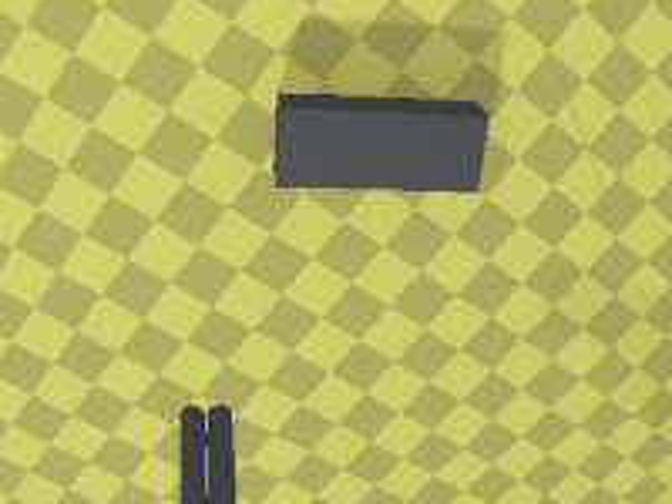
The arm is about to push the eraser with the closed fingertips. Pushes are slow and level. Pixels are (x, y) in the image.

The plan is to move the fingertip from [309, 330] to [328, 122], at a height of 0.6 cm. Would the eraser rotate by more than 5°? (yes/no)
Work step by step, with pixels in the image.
In the image, it goes mostly up.
The center of mass is at [379, 143].
The push's line passes left of the center of mass.
Pushing up, left of the center of mass, turns it clockwise.
Answer: yes
